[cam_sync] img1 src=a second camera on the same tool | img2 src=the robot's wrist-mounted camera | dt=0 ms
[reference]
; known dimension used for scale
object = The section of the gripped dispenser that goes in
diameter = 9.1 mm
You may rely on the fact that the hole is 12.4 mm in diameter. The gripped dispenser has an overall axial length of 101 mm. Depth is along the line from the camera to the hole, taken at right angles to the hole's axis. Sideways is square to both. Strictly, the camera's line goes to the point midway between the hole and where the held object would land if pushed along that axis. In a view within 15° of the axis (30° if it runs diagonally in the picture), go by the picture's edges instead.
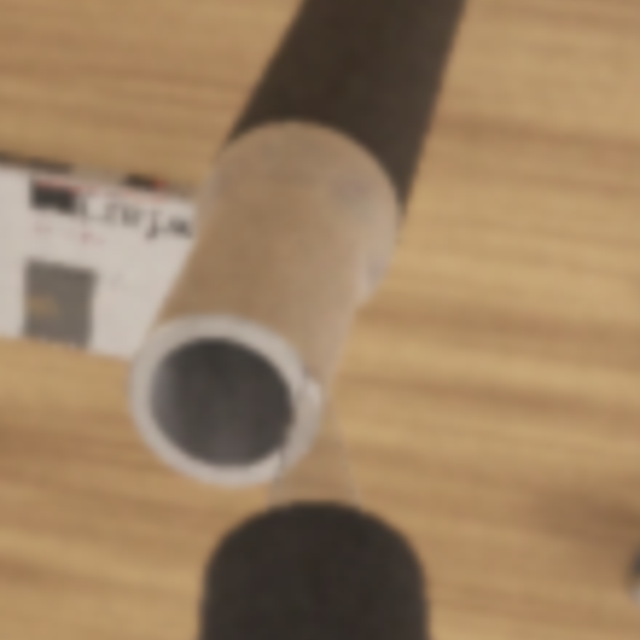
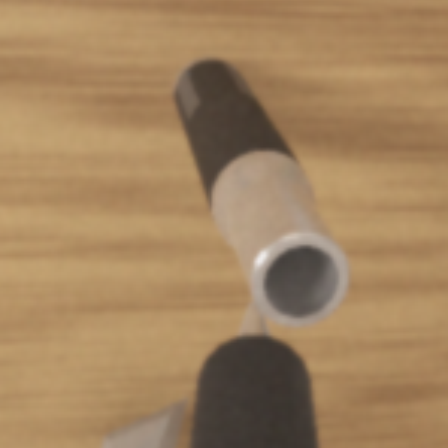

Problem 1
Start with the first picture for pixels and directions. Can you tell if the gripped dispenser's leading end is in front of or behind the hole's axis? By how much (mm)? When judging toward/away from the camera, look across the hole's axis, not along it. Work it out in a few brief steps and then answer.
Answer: The first picture: tip at (314, 377), hole at (221, 404)
The second picture: tip at (254, 307), hole at (301, 281)
Let g be the gap along the axis, d the offset away from the first picture's camera, and s the offset to the right in the first picture
s ≈ 6.3 mm
In the first picture it looks -4.7 mm out along the axis: 0.57 g + 0.82 d - 0.03 s = -4.7
In the second picture it looks 0.2 mm out along the axis: 0.5 g - 0.64 d - 0.59 s = 0.2
Solving: g = 0.4 mm, d = -5.8 mm
Answer: 5.8 mm in front
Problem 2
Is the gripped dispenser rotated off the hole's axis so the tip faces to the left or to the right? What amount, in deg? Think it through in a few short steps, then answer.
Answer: Tip at (314, 377)
20 mm back along its center line: (314, 546)
If it were straight, that would be at (263, 528)
The difference has a component of 53.5 px to the right
At about 14.34 px/mm, that's 53.5 / 14.34 = 3.7 mm
Its rear end leans asin(3.7 / 20) = 11° that way, so its tip points to the left
Answer: 11° left
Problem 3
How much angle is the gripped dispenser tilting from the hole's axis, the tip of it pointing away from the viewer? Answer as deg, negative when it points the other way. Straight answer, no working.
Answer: 0
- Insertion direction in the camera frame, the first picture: [0.18, -0.33, 0.93]
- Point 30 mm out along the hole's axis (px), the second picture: (354, 389)
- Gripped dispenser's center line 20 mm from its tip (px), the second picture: (254, 371)
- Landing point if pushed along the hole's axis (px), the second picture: (253, 306)
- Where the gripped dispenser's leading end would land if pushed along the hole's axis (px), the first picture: (314, 375)
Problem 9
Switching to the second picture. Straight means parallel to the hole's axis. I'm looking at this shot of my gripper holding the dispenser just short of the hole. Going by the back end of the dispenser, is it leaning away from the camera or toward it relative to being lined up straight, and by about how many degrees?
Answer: Toward the camera, 7°
